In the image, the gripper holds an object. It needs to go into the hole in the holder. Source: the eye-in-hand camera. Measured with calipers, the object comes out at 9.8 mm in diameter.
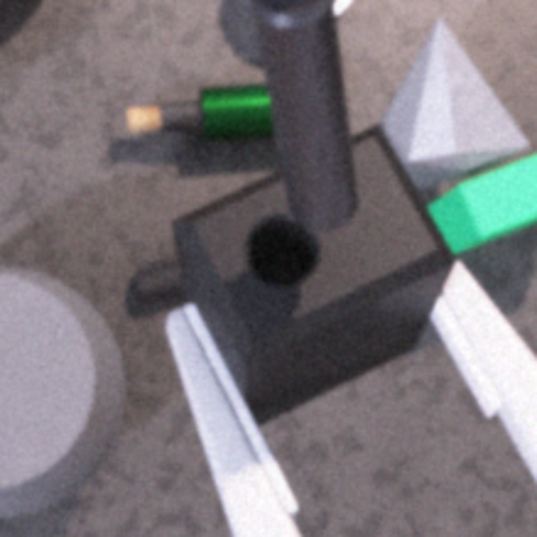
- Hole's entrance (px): (282, 250)
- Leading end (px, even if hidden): (324, 206)
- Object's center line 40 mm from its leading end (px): (295, 15)
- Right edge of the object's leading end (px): (352, 207)
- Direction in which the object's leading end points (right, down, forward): [0.14, 0.60, 0.79]
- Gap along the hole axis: 13.2 mm
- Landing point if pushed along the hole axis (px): (319, 234)

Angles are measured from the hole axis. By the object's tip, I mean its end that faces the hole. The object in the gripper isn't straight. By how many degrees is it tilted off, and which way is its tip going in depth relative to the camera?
15.6°, tip toward the camera

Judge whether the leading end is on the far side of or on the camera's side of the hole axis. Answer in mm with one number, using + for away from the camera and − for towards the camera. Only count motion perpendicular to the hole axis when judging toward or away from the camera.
3.2

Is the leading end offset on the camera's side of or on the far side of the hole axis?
Far side

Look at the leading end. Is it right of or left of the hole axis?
Right

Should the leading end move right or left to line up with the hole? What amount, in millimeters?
Left, 5.2 mm
